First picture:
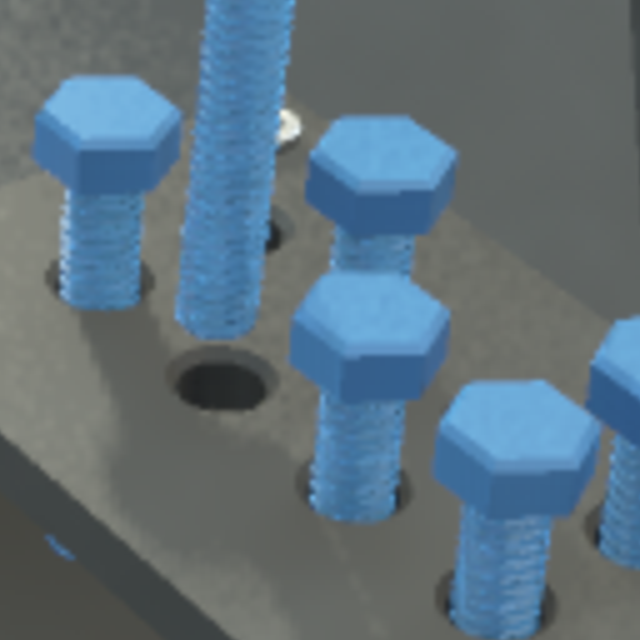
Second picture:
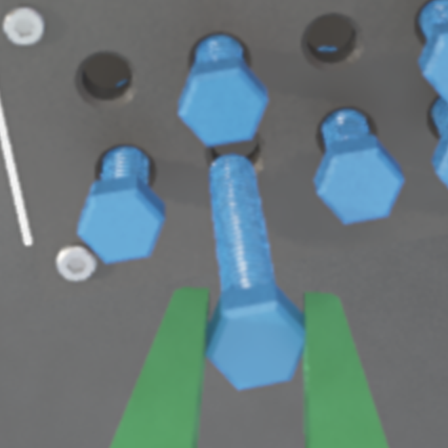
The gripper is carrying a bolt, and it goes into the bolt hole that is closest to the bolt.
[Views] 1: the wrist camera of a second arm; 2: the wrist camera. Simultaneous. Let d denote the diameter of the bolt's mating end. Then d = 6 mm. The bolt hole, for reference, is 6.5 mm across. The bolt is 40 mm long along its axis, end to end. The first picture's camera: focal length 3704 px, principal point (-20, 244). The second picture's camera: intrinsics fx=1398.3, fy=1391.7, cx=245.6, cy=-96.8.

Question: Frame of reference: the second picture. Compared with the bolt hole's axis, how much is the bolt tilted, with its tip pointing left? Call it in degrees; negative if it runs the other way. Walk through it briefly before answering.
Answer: Tip at (231, 173)
30 mm back along its center line: (250, 297)
If it were straight, that would be at (242, 300)
The difference has a component of 8.0 px right
At about 9.26 px/mm, that's 8.0 / 9.26 = 0.9 mm
Its rear end leans asin(0.9 / 30) = 2° that way, so its tip points left
Answer: 2
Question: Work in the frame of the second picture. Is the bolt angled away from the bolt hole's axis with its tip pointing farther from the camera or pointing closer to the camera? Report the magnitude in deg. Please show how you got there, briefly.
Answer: If it were straight, the bolt would be seen about 27° from end-on
It's seen about 26° from end-on
Its rear end leans 27 - 26 = 1° closer to the camera, so its tip points farther from the camera
Answer: 1 degree farther
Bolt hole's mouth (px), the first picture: (222, 378)
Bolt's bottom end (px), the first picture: (215, 318)
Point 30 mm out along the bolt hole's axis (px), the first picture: (251, 18)
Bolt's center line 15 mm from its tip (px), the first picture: (235, 143)
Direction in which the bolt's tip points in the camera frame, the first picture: [-0.05, 0.82, 0.58]
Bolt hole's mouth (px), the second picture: (236, 153)
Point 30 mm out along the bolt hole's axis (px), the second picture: (247, 273)
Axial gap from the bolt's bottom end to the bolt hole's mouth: 4.9 mm
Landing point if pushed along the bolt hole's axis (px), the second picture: (230, 156)
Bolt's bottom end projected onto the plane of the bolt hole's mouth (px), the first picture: (211, 374)
